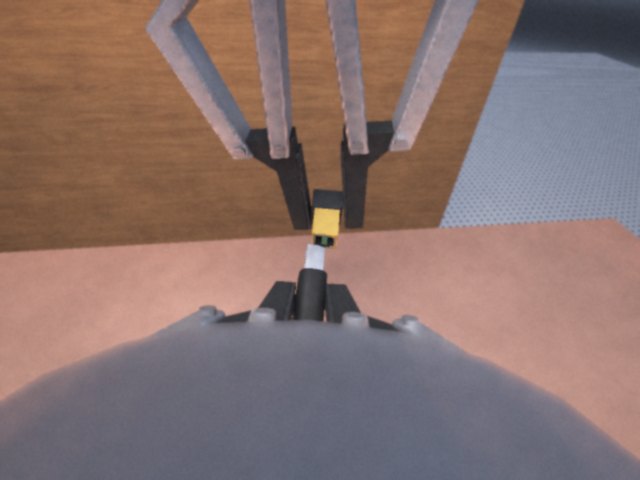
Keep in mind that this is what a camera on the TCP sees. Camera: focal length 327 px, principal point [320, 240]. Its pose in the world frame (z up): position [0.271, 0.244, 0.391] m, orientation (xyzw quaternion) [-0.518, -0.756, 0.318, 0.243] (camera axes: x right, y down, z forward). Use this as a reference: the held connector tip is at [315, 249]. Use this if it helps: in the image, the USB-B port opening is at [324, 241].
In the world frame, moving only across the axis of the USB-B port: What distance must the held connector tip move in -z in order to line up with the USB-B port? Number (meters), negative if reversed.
-0.0039

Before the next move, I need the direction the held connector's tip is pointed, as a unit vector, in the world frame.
[-0.92, -0.26, 0.28]

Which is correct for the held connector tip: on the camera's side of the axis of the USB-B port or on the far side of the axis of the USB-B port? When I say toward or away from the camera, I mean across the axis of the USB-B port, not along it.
far side

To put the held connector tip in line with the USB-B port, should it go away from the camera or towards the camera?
towards

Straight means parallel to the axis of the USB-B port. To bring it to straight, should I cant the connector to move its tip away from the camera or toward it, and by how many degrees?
Tip away from the camera, 3°

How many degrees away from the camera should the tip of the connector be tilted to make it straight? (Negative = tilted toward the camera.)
3°

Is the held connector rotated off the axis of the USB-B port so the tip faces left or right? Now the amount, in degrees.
0°

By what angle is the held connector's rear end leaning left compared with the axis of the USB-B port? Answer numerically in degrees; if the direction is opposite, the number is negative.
0

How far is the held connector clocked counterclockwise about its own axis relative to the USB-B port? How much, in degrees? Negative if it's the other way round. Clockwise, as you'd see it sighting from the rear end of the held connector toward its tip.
-7

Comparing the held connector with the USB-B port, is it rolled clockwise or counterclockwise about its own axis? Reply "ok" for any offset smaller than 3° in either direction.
clockwise

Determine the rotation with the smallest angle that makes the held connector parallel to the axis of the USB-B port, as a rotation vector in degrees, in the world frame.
[1, -3, 0]

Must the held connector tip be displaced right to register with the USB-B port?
yes

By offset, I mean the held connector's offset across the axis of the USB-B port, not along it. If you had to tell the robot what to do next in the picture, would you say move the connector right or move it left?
I'd say move it right.

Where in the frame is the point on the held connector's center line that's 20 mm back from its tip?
[310, 293]

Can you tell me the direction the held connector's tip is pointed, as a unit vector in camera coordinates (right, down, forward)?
[0.08, -0.85, 0.51]

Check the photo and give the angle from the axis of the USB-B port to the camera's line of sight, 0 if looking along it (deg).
56

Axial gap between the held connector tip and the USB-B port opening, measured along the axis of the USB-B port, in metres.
0.0017 m

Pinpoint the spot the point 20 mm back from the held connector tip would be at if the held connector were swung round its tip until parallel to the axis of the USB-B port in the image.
[311, 292]

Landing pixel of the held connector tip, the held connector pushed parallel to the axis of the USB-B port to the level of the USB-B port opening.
[315, 246]
